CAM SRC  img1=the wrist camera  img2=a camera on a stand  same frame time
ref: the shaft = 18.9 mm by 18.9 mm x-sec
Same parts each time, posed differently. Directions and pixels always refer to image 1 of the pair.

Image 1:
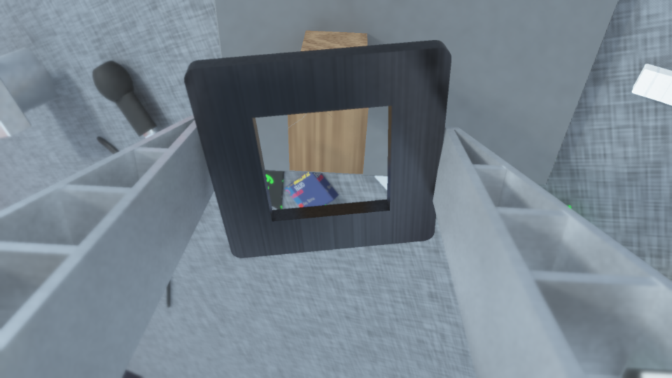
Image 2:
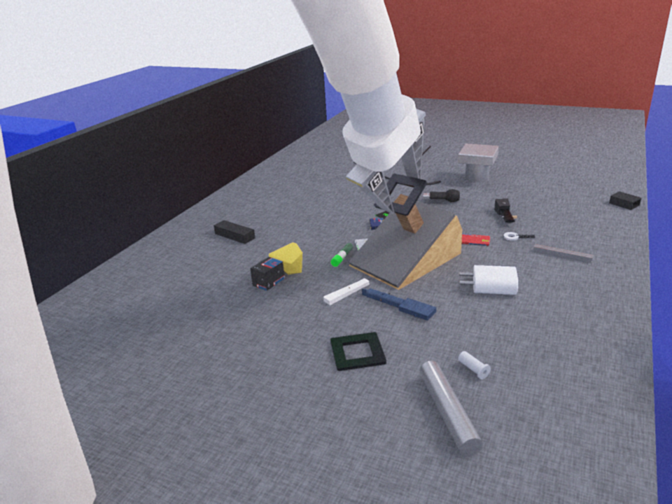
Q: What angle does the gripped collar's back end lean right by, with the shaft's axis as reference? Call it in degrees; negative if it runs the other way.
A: +7
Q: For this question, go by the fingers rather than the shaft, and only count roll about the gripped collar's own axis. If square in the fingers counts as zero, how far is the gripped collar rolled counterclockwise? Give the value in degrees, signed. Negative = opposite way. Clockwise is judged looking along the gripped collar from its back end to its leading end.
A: +5
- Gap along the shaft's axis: 13.1 mm

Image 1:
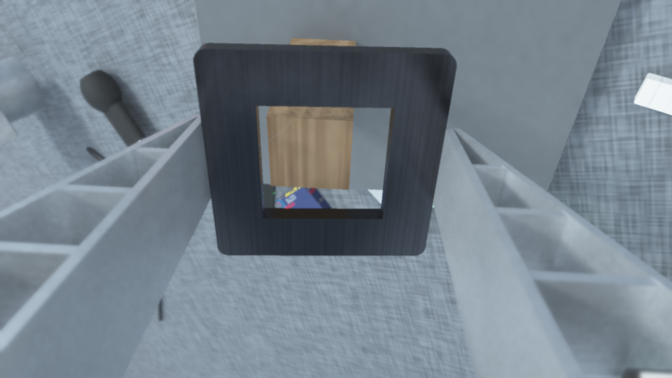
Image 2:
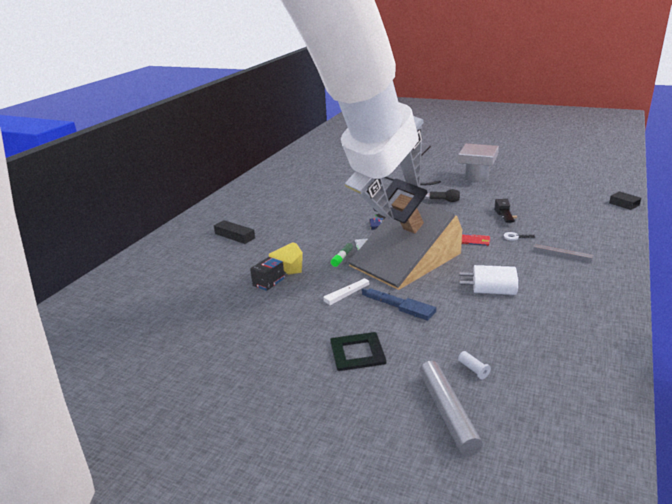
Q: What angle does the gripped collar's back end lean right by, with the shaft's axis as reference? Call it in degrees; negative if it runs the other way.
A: +4
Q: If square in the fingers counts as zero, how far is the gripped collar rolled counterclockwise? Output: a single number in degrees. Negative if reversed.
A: 0
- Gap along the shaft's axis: 4.7 mm

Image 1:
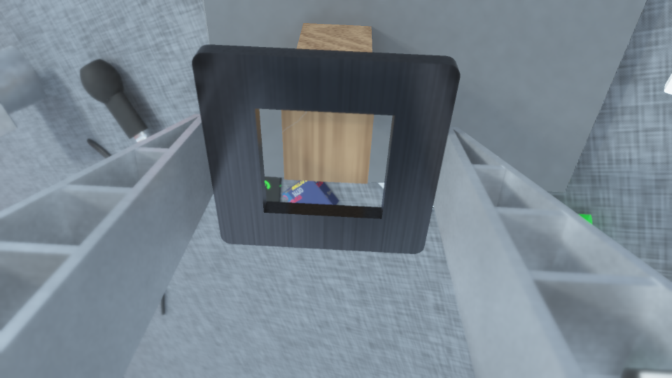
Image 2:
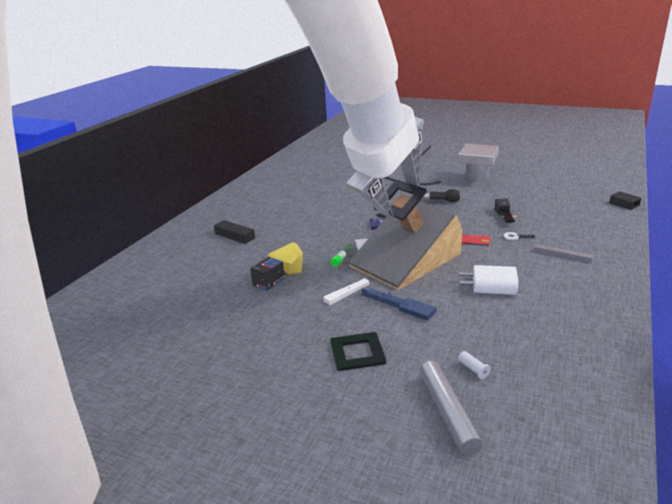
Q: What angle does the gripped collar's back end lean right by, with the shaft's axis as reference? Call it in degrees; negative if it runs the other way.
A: 0
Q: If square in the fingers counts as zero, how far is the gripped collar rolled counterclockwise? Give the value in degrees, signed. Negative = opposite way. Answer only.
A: 0
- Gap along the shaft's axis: 0.2 mm

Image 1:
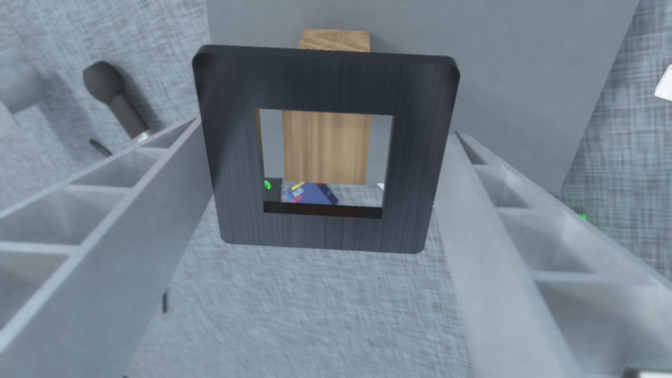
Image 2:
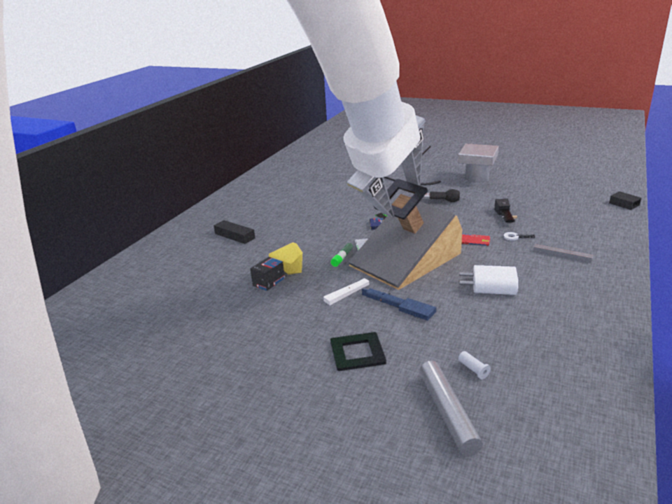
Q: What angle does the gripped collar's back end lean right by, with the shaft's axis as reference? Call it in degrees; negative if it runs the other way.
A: 0
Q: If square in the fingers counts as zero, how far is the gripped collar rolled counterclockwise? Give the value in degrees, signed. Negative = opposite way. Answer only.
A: 0
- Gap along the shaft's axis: 2.8 mm
